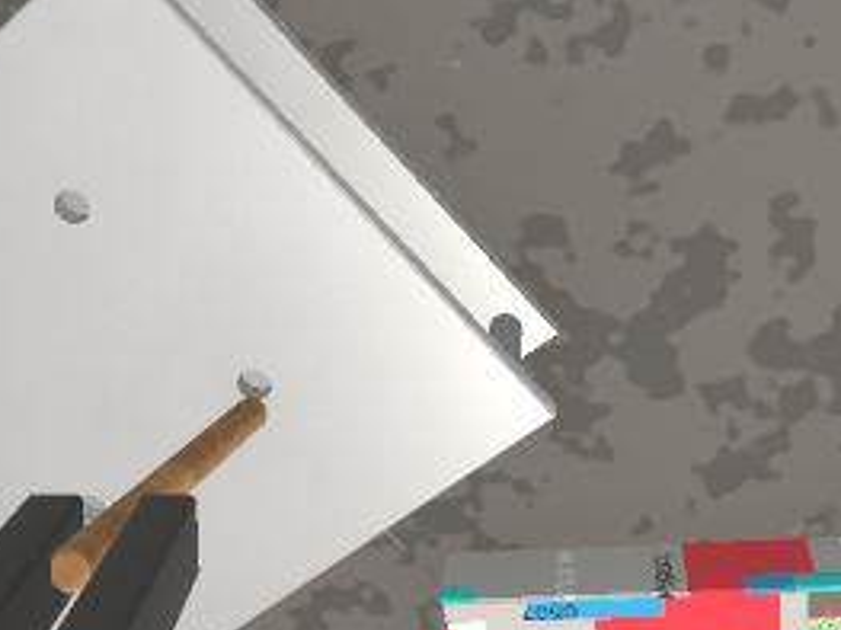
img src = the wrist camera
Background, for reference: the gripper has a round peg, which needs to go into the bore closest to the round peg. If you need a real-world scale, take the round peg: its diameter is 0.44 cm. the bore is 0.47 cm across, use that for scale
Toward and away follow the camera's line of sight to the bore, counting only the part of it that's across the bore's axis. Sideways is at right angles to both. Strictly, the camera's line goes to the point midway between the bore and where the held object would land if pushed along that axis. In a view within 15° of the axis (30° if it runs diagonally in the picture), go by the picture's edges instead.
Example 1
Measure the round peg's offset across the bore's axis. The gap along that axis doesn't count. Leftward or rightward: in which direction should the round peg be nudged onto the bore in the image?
Leftward
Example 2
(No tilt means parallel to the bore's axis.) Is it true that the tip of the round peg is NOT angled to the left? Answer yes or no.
yes
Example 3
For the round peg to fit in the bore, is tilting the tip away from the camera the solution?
No
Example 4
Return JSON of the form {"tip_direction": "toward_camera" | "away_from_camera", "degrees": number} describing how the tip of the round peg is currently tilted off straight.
{"tip_direction": "away_from_camera", "degrees": 12}
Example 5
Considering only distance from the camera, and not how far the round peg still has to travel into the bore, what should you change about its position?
Move it closer to the camera
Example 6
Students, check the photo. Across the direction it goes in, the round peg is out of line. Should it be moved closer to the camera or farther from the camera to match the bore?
Closer
